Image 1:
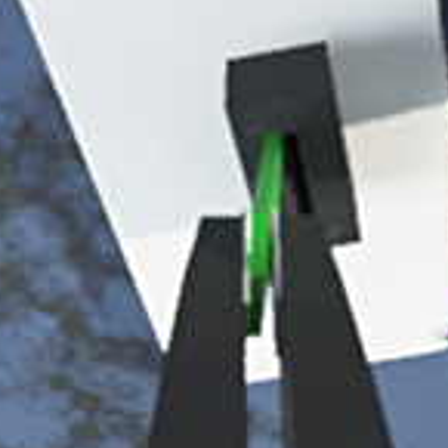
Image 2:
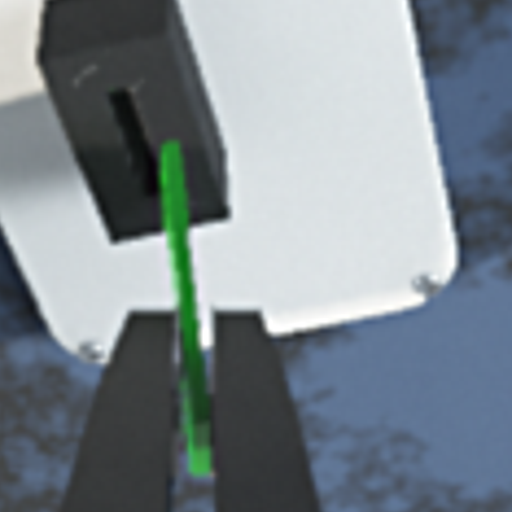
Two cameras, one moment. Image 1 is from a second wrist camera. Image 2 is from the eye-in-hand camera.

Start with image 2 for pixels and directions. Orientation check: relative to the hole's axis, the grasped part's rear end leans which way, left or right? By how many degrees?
Right, 5 degrees

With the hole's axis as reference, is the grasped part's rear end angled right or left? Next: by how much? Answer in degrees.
Right, 5 degrees

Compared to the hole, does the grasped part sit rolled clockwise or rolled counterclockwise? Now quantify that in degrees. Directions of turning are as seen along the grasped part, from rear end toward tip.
Clockwise, 14 degrees

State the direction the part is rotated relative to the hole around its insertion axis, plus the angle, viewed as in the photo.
clockwise, 14°

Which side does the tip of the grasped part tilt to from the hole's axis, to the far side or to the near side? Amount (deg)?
Near side, 18 degrees

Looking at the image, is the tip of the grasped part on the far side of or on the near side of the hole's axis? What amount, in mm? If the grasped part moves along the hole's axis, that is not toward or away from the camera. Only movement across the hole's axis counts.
Far side, 2.0 mm

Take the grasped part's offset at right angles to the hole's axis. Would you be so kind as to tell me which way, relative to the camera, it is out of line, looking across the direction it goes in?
Away from the camera
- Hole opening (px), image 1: (297,180)
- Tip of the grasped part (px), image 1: (272,184)
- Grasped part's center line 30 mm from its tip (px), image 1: (260,254)
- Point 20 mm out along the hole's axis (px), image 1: (302,258)
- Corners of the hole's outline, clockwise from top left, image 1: (277,137), (295,133), (316,221), (299,224)
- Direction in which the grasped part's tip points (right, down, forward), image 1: [0.01, -0.32, 0.95]
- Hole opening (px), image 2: (137,146)
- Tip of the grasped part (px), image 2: (170,178)
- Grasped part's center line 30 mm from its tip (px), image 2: (195,392)
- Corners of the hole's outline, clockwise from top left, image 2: (106,94), (128,89), (167,195), (146,199)
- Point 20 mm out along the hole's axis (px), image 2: (135,250)
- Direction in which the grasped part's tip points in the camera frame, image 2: [-0.11, -0.82, 0.56]
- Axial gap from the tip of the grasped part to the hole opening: 4.2 mm
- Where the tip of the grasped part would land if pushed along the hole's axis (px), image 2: (170,158)
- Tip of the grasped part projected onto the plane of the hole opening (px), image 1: (272,169)
